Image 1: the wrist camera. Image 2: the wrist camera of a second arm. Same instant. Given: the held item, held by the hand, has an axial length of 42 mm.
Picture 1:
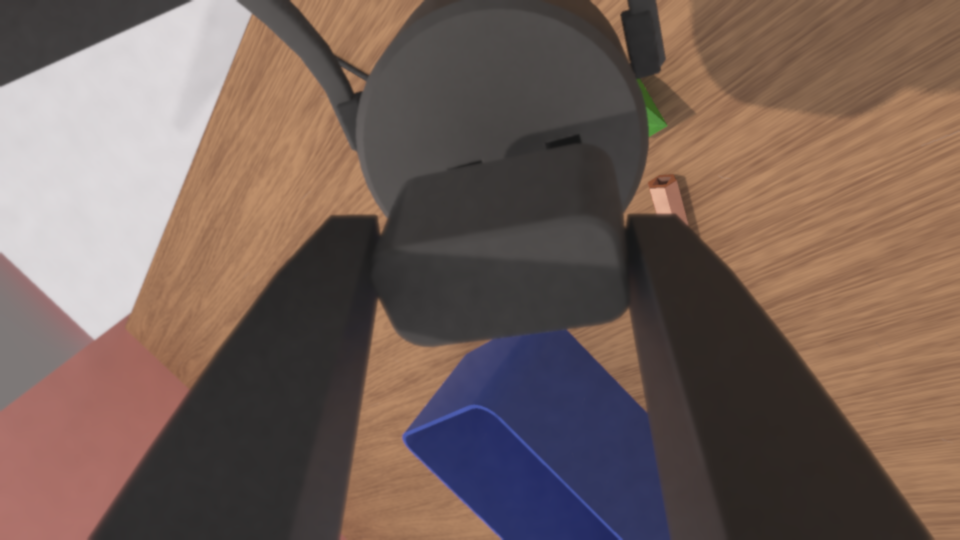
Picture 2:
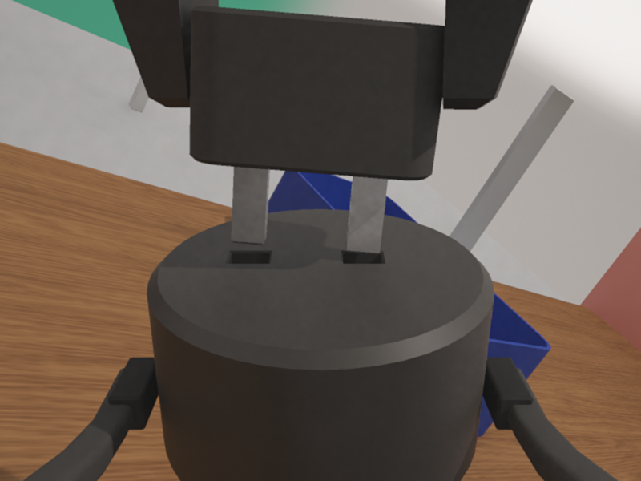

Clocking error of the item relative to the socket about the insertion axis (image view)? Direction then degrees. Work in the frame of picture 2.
CW 1.6 deg

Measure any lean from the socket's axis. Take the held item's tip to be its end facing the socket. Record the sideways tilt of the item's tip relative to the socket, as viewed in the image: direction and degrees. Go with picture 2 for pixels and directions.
Left, 4.6°

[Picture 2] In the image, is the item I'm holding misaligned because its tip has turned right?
No

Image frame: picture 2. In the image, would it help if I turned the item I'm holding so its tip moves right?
Yes

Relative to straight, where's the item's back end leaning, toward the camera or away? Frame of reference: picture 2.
It's leaning away from the camera.

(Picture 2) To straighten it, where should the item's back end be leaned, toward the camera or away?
It should be leaned toward the camera.

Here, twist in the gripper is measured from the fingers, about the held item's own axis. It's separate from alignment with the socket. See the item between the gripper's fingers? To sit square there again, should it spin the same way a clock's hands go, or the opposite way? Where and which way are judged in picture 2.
It should spin the same way as a clock's hands, by 15.6°.

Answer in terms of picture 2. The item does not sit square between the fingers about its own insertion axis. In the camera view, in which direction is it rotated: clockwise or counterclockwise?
Counterclockwise

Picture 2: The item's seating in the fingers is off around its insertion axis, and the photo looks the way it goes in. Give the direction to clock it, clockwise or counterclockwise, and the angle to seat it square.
clockwise, 15.6°
